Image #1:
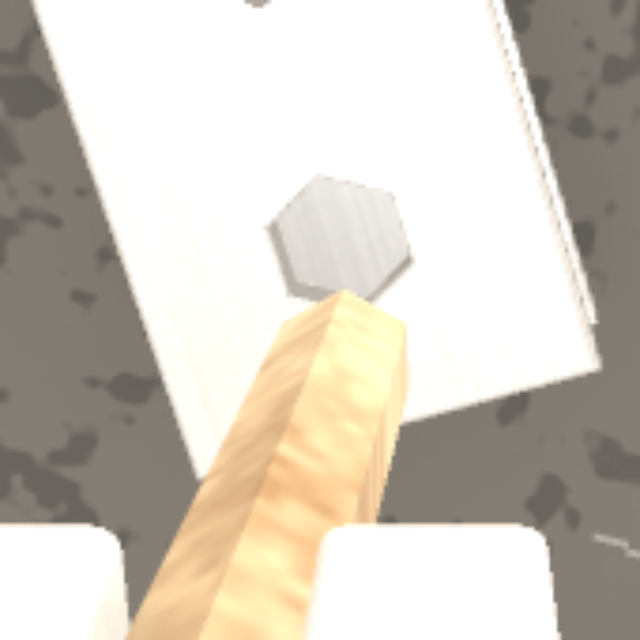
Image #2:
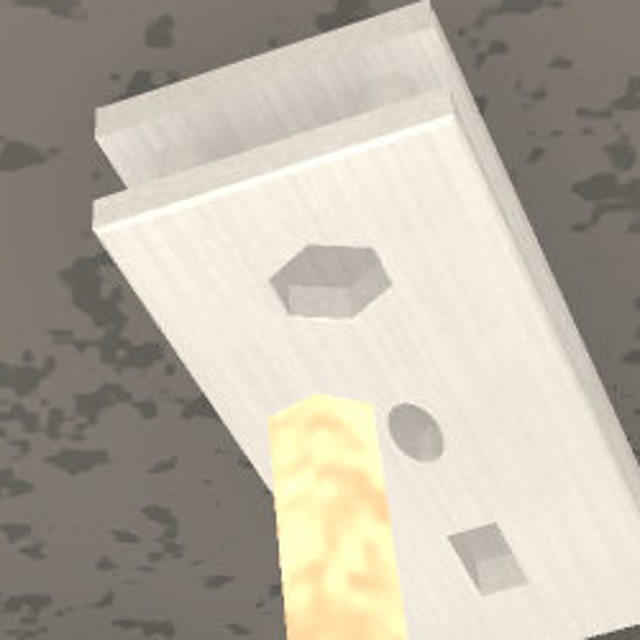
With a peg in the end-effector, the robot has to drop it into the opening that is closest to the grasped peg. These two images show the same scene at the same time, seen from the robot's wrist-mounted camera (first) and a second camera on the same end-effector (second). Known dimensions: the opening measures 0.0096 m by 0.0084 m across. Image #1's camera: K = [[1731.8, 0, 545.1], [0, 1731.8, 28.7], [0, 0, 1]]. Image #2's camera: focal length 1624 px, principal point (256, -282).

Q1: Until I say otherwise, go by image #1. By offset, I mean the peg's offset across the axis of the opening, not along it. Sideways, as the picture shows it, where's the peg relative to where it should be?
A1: Too far right
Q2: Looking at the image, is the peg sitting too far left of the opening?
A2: No
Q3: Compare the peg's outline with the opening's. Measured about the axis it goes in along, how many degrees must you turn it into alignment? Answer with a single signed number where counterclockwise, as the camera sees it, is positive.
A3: +16.1 degrees
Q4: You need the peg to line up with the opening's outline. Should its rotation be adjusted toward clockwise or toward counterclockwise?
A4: It should be adjusted toward counterclockwise.
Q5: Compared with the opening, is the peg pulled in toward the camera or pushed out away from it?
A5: Pushed out
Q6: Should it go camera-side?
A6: Yes.
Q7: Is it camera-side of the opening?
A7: No.
